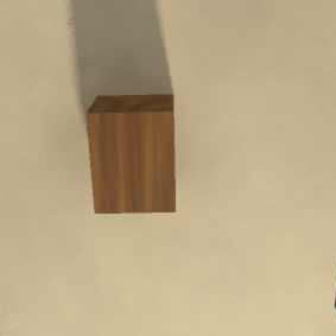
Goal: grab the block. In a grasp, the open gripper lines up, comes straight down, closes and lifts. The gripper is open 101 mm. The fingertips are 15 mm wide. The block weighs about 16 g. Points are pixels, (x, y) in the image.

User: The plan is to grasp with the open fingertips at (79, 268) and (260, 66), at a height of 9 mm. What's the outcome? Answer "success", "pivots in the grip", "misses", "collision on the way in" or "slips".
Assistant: slips
